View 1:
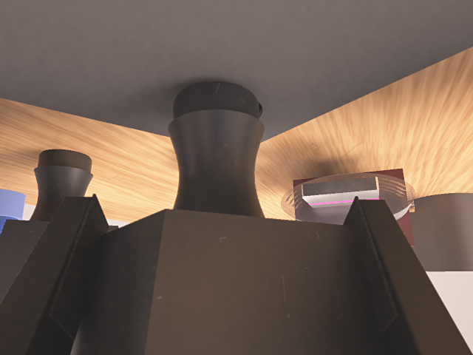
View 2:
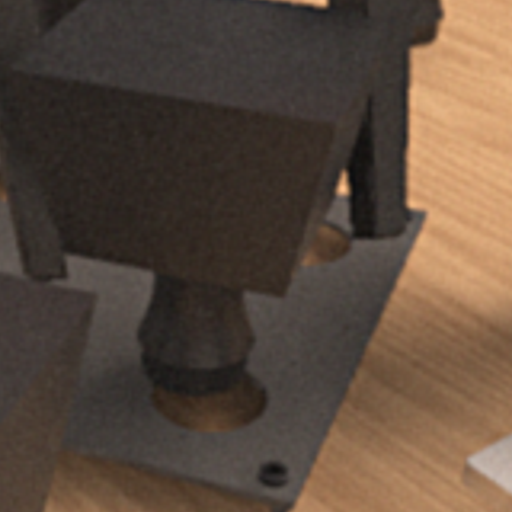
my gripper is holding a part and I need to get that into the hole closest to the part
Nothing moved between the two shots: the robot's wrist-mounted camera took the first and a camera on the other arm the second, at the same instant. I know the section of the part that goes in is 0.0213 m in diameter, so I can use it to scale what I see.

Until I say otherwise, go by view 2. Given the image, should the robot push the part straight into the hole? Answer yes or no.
No. Shift the part 3.4 mm right and 7.4 mm toward the camera. Then guide it straight in.

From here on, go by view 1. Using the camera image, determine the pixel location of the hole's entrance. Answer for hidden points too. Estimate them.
(220, 112)

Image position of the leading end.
(216, 103)

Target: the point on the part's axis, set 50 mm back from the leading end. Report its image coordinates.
(218, 317)

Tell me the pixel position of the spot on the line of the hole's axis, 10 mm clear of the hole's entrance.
(220, 146)

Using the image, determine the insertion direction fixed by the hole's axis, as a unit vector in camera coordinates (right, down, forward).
[-0.01, -0.96, 0.27]

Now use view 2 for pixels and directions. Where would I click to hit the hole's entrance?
(209, 395)

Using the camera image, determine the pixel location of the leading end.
(193, 367)

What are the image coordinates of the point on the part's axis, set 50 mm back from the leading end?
(207, 137)

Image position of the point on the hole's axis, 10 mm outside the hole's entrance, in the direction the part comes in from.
(211, 354)

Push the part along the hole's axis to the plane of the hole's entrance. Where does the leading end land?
(193, 373)

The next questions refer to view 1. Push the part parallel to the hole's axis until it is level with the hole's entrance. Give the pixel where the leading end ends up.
(216, 98)

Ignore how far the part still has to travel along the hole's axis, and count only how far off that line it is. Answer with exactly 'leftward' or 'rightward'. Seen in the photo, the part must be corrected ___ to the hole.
rightward

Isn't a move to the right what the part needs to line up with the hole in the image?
Yes
